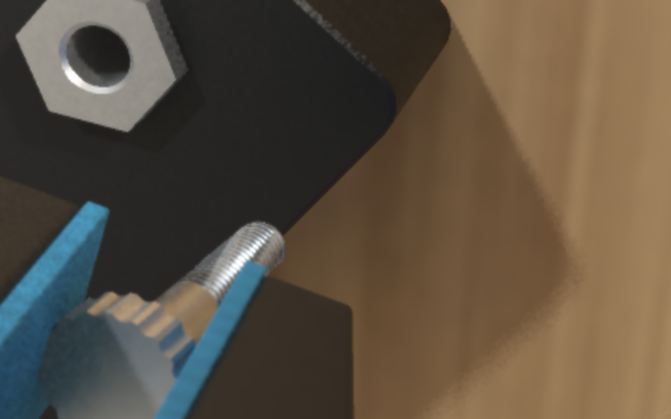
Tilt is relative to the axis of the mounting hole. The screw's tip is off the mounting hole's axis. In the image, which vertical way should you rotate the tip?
Up

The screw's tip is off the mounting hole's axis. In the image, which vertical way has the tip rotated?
Down

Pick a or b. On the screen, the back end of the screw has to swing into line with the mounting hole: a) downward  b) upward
a

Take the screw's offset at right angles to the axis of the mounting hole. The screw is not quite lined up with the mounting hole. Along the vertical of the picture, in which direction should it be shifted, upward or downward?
Upward

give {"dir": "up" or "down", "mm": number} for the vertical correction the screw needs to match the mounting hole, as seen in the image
{"dir": "up", "mm": 11.7}

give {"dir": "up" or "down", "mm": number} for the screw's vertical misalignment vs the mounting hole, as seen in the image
{"dir": "down", "mm": 11.7}

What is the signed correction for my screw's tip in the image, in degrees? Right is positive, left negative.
-6°

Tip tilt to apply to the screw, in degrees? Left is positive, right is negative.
+6°

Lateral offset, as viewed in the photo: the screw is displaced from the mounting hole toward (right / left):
Right

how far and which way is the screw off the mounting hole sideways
15.8 mm right

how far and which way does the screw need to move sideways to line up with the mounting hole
15.8 mm left
